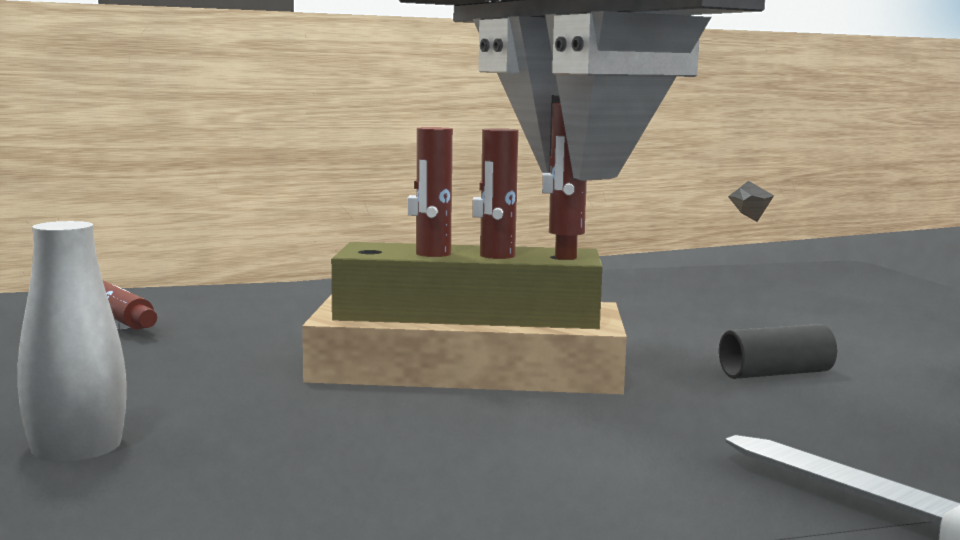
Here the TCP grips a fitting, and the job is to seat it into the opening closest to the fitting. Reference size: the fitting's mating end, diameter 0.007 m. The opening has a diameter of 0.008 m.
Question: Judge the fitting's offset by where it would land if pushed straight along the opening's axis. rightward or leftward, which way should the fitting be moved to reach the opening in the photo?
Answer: leftward
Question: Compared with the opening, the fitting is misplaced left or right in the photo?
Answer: Right
